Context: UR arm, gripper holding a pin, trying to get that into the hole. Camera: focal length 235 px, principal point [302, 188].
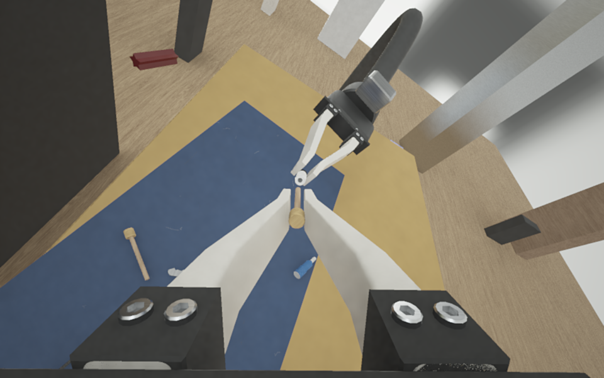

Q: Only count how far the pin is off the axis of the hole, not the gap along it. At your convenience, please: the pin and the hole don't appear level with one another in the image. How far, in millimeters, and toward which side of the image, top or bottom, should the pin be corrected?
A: Toward the top, 3 mm

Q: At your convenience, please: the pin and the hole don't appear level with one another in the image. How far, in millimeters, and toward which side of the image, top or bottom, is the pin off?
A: Toward the bottom, 3 mm

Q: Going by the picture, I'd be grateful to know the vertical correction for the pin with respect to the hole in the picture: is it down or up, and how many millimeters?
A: Up, 3 mm

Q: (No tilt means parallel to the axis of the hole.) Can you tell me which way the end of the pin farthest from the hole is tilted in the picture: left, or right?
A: Right

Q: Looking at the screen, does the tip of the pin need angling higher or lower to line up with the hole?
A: Lower

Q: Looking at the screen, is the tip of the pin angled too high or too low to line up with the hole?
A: Too high

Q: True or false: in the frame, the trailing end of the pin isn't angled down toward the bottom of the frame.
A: False
